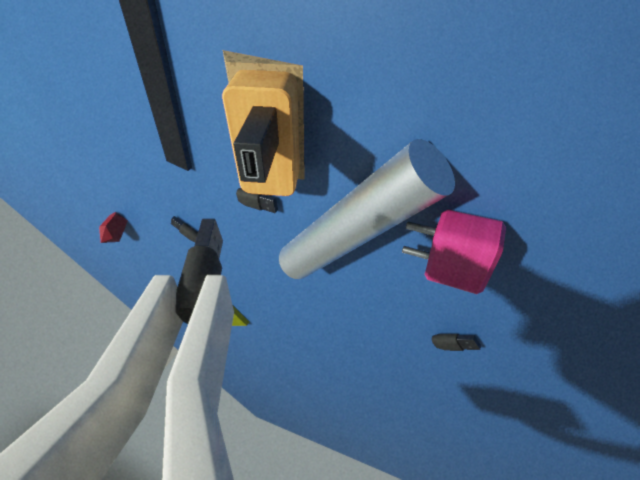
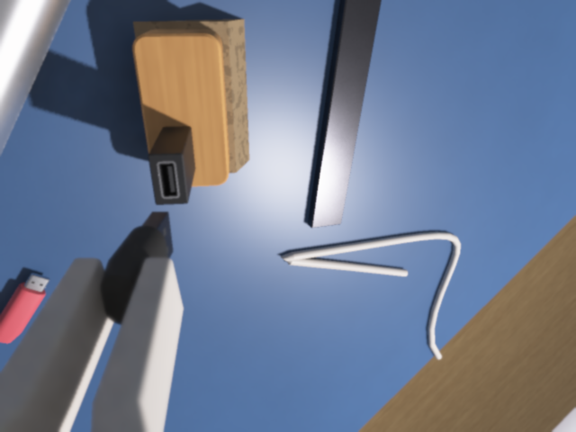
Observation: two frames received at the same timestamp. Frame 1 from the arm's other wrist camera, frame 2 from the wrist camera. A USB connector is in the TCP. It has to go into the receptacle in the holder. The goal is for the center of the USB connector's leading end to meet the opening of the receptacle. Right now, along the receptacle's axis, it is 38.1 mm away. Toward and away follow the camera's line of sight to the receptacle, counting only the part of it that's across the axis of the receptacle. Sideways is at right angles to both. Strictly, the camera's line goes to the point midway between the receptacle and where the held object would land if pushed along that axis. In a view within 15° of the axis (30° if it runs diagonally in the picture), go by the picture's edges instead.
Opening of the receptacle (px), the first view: x=249, y=164
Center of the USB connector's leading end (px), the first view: x=213, y=229
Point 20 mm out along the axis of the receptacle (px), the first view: x=237, y=194
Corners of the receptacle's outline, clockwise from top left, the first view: x=241, y=150, x=253, y=151, x=257, y=177, x=246, y=176
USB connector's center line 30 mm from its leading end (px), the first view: x=193, y=311
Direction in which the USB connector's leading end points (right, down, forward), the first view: [0.00, -0.79, 0.61]
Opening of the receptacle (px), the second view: x=168, y=180
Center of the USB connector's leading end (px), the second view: x=163, y=231
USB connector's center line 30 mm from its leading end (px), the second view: x=123, y=295
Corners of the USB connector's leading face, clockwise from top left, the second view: x=151, y=211, x=168, y=211, x=173, y=251, x=157, y=251
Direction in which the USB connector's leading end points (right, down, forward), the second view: [0.00, -0.39, 0.92]
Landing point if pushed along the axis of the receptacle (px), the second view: x=179, y=177
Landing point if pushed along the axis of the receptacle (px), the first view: x=241, y=165
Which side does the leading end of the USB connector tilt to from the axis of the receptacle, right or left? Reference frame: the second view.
Right
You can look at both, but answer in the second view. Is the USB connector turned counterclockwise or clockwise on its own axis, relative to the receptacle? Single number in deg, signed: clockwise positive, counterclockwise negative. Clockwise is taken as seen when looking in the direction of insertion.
0
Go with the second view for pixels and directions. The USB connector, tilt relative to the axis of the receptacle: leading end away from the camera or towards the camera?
Away
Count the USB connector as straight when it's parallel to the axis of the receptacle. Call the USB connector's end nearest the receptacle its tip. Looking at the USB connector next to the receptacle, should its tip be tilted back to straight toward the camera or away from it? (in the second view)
Its tip should be tilted back toward the camera.
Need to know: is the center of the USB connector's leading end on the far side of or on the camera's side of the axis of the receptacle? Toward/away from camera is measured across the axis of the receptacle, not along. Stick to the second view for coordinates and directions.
Camera's side
